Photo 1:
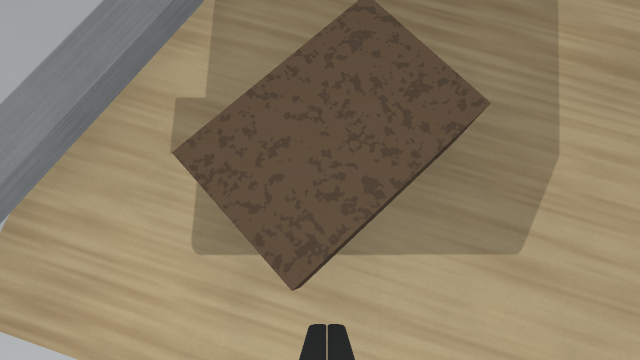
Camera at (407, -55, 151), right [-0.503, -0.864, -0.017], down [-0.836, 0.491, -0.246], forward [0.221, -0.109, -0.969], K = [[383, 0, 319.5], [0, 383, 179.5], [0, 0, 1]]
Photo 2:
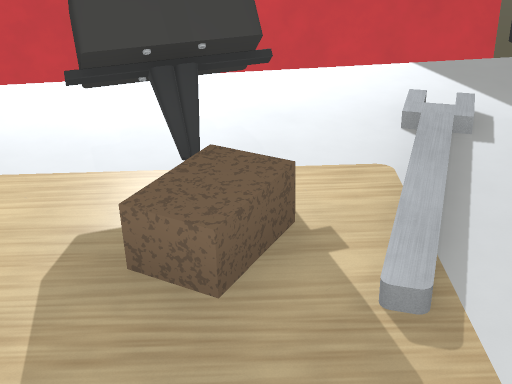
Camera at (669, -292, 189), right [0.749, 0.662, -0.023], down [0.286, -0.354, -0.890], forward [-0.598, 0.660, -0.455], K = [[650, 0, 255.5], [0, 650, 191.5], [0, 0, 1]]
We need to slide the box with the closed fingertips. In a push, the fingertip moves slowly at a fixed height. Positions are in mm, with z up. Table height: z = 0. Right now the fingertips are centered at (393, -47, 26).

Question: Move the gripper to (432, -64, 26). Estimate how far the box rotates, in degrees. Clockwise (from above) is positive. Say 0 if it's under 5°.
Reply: 20
